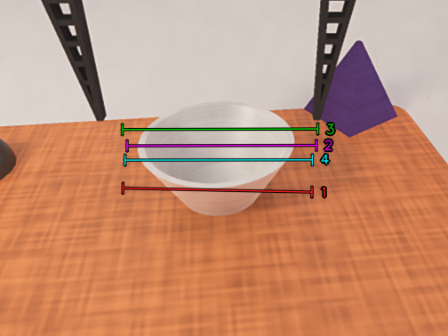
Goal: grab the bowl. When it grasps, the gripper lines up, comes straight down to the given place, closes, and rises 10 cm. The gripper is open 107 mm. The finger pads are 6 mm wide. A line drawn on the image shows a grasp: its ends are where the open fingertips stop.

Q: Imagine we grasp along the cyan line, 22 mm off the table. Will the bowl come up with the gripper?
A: Yes
